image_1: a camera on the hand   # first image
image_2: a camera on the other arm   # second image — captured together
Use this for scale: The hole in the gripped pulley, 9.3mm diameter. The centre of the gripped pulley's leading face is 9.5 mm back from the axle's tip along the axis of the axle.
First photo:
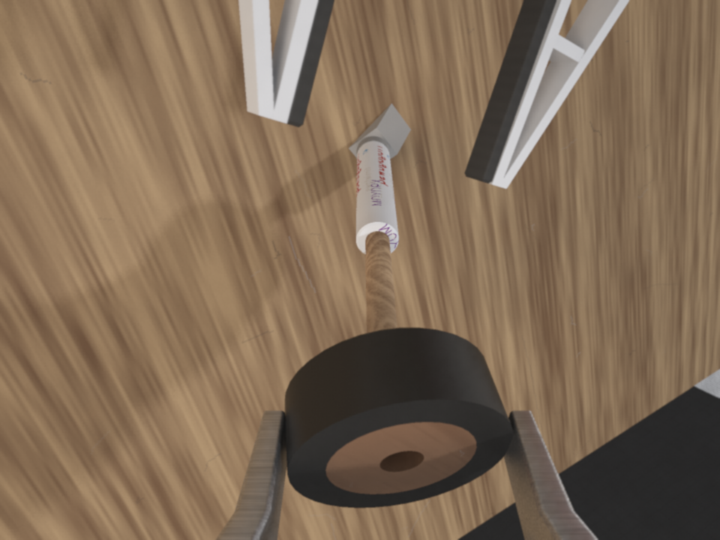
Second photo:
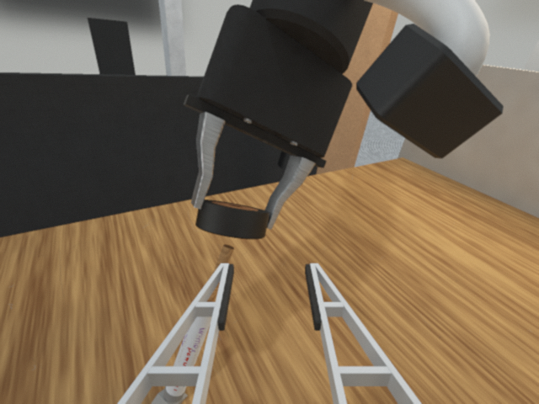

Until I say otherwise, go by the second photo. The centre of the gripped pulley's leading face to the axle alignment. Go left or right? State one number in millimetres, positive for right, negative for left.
2.5
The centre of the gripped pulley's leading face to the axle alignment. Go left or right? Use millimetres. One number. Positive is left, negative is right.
-2.5
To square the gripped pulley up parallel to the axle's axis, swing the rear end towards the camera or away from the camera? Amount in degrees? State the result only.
3 degrees towards
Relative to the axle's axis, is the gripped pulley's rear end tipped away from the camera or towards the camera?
Away
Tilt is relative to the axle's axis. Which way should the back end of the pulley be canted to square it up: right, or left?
It should be canted right.
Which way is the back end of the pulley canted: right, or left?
It's canted left.
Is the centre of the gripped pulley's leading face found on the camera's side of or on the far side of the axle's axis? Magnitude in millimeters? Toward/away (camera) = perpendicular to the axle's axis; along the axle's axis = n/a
3.9 mm to the far side
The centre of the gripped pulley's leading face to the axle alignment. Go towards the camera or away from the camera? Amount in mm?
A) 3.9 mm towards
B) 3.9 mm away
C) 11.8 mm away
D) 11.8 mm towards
A
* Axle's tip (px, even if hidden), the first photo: [382, 346]
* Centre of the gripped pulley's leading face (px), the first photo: [386, 390]
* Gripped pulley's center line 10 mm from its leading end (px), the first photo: [395, 430]
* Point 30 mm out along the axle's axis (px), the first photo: [388, 462]
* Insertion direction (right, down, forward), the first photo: [0.00, -0.61, 0.79]
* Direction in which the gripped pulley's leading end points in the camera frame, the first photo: [-0.14, -0.69, 0.71]
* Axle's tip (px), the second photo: [228, 246]
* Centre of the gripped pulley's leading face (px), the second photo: [230, 230]
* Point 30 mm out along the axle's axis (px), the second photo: [244, 204]
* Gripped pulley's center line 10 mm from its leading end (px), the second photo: [233, 216]
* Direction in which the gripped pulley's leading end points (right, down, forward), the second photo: [-0.19, 0.98, 0.04]
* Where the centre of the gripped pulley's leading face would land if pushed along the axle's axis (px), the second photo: [225, 243]
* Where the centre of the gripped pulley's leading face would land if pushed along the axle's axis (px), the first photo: [385, 359]
